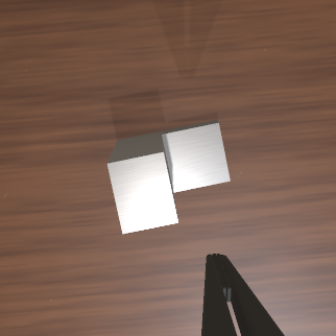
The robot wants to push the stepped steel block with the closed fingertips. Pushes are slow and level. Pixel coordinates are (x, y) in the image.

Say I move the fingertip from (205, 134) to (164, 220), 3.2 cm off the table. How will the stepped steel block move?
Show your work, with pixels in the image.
In the image, it goes mostly down.
The center of mass is at (155, 172).
The push's line passes right of the center of mass.
Pushing down, right of the center of mass, turns it clockwise.
Answer: It slides, and turns clockwise by about 25° (seen from above).
